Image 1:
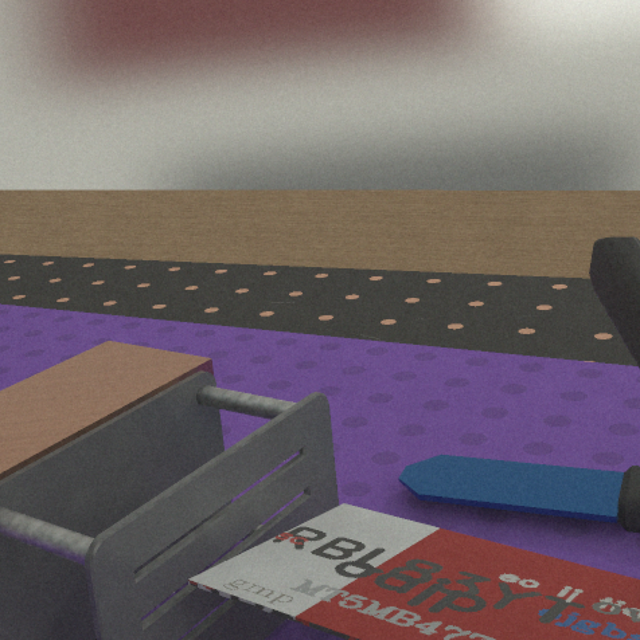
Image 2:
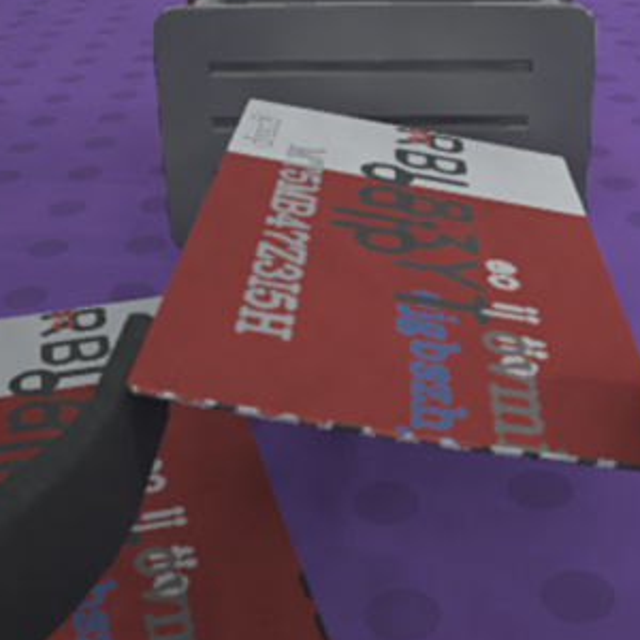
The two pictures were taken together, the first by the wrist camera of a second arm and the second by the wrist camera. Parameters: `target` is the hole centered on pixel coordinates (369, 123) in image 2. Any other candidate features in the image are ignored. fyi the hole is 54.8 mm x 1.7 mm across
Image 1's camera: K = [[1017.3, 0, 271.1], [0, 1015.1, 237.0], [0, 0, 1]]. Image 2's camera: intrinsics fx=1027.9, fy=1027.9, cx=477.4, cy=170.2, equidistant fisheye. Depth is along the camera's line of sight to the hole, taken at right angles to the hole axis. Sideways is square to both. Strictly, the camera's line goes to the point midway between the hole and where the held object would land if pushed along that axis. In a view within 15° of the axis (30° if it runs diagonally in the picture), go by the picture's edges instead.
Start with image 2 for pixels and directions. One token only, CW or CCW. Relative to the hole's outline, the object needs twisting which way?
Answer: CCW

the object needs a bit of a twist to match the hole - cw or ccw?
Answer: ccw

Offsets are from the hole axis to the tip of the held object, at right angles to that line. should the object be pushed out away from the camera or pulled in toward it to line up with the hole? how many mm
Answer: pushed out away from the camera, 0.8 mm

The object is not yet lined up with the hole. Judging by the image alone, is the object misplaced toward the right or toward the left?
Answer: Toward the right

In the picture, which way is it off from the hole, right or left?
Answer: right

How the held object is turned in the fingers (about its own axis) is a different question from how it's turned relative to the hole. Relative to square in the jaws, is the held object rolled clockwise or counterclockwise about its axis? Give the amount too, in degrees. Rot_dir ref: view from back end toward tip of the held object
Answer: 12 deg clockwise

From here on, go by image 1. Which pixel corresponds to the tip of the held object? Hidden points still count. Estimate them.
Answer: (273, 539)

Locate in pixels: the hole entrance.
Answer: (234, 550)

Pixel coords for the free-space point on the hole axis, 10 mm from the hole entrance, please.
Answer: (273, 563)

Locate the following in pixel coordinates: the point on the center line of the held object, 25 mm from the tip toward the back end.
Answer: (376, 570)

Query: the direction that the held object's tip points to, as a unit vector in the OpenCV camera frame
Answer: [-0.80, -0.06, 0.59]

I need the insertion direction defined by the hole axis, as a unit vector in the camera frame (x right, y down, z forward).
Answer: [-0.80, -0.06, 0.59]

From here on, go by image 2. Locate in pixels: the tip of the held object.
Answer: (407, 130)

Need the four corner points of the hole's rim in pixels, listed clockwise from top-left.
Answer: (217, 119), (523, 118), (523, 127), (217, 129)

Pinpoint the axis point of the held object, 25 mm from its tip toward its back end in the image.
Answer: (408, 187)

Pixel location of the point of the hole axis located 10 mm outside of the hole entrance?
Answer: (367, 143)

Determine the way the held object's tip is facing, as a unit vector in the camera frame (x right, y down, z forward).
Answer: [-0.07, -0.37, 0.93]

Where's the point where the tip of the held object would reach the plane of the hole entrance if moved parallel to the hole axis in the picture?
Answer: (407, 120)

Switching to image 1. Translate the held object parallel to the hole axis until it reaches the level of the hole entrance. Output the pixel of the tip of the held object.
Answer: (253, 533)
